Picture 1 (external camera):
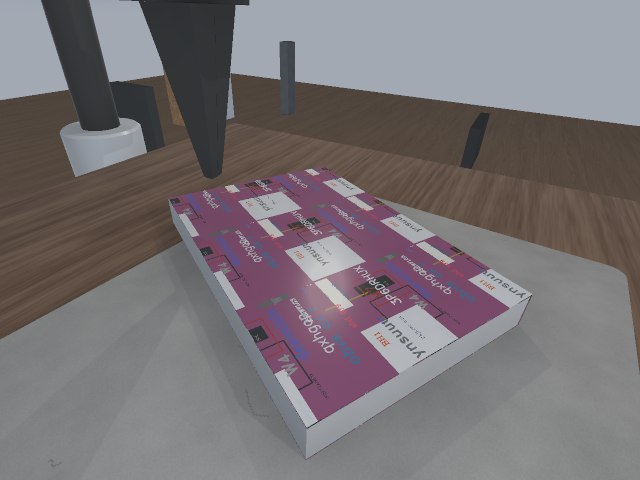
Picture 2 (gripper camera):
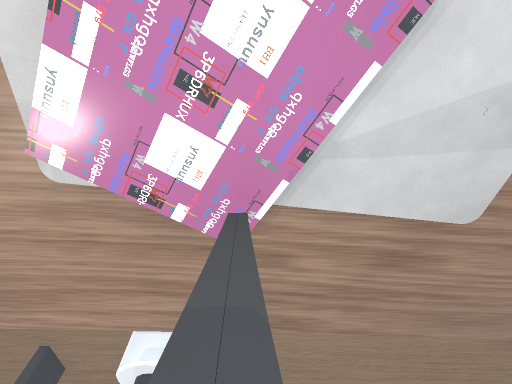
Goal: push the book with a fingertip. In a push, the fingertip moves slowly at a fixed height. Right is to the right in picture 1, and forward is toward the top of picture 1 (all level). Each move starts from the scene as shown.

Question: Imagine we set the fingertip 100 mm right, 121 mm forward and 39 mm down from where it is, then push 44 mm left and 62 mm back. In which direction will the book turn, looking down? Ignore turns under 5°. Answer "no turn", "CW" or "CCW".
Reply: CCW

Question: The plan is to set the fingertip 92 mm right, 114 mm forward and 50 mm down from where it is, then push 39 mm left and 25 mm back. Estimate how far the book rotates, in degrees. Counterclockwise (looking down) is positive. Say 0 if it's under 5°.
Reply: 11

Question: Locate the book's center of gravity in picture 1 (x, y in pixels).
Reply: (318, 252)

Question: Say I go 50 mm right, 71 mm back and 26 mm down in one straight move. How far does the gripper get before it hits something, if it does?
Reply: All the way

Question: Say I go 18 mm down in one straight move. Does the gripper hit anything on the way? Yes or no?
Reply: No

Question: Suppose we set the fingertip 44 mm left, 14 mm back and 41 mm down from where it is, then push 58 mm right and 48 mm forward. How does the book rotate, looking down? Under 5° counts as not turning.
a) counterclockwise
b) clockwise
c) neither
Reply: b

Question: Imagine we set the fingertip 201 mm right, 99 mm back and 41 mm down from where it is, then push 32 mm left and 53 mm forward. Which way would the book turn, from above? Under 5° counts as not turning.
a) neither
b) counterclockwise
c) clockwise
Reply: b

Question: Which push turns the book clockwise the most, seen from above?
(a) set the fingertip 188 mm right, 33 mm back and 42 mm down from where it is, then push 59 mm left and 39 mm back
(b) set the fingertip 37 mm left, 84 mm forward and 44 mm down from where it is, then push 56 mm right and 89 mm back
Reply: (a)

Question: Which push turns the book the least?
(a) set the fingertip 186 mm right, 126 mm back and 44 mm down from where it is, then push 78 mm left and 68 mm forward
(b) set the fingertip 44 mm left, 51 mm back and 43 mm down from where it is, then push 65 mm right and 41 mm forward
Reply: (a)

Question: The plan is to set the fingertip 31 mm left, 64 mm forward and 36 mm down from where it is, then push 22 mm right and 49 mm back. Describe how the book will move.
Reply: It slides, and turns counterclockwise by about 10° (seen from above).
